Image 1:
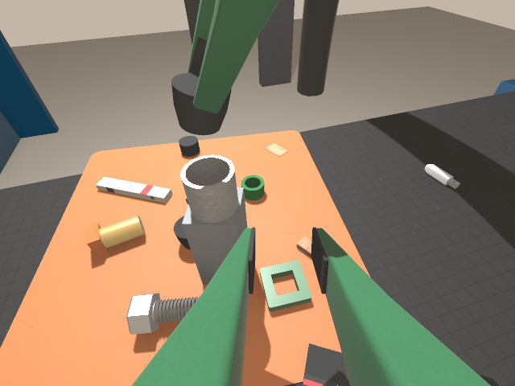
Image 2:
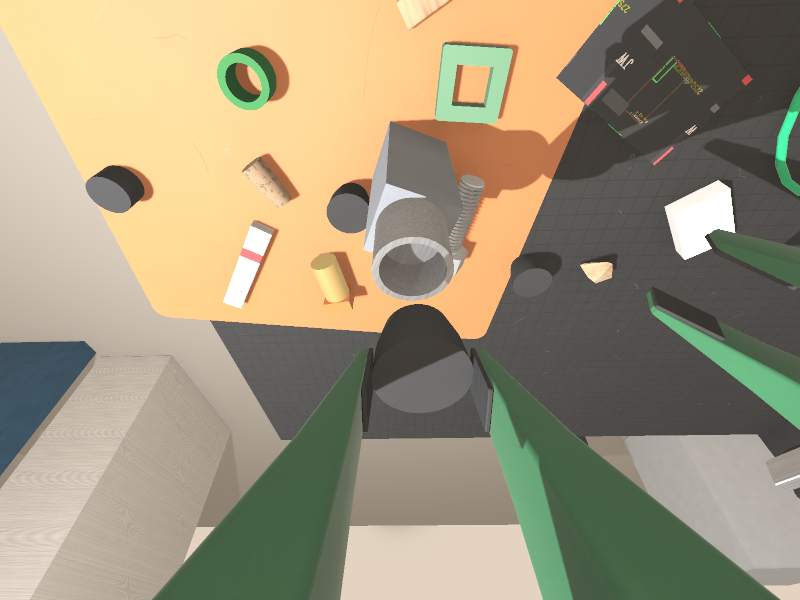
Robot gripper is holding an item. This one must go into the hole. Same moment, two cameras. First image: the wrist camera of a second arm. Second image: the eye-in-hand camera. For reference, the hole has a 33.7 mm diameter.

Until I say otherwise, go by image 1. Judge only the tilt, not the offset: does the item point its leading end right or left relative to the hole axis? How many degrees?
left, 12°
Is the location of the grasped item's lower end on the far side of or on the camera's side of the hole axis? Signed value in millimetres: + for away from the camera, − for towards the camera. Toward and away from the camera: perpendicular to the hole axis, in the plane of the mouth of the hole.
-0.5
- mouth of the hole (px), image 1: (207, 170)
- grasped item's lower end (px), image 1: (200, 124)
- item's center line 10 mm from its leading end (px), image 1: (200, 110)
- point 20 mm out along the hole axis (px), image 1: (203, 149)
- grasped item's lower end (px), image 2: (416, 331)
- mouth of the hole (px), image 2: (412, 271)
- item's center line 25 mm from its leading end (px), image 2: (422, 374)
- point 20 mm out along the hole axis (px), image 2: (413, 299)
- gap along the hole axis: 40.2 mm
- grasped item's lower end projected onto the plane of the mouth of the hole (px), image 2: (413, 269)
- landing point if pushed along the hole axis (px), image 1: (209, 171)
